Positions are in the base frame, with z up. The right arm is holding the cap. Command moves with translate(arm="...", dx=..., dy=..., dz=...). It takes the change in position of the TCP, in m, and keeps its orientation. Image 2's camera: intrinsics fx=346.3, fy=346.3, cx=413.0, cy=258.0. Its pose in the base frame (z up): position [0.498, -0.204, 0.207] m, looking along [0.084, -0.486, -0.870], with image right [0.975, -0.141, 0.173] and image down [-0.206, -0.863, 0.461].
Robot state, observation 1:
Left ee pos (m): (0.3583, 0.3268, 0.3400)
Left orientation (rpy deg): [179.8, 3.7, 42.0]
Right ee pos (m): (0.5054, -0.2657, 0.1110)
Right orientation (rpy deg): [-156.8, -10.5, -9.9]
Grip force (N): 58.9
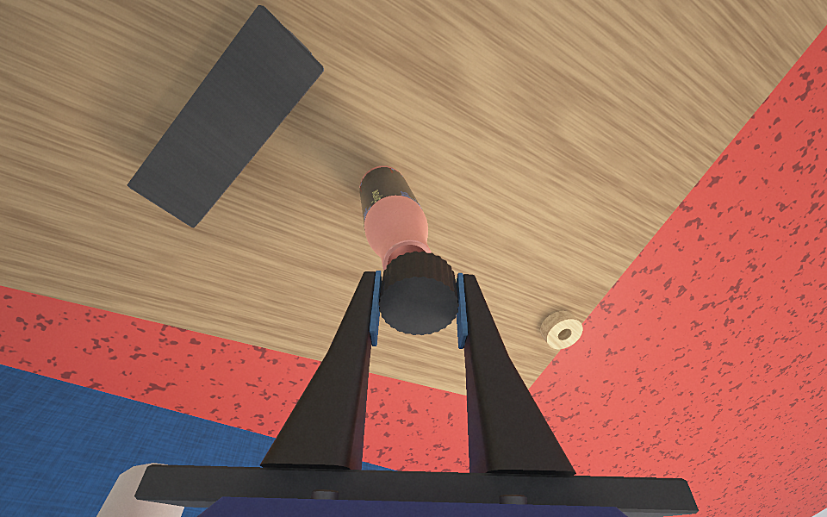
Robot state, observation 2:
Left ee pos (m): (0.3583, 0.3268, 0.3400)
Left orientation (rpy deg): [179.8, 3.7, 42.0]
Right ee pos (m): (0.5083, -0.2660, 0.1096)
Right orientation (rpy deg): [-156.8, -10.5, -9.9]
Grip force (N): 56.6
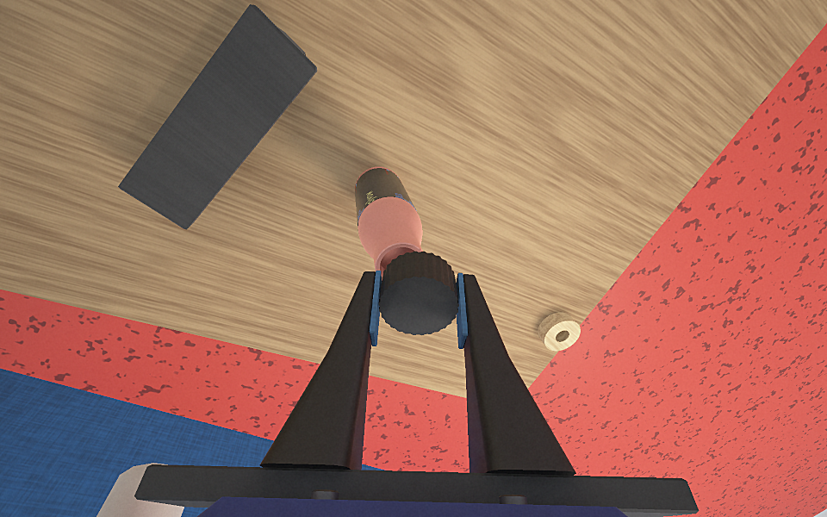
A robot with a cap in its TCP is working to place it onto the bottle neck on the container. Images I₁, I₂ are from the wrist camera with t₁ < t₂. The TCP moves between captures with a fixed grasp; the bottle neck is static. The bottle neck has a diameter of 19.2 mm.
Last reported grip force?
56.6 N
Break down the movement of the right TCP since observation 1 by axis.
(0.0029, -0.0003, -0.0014)
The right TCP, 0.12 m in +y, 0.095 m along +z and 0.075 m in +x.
translate(arm="right", dx=0.0750, dy=0.1200, dz=0.0950)
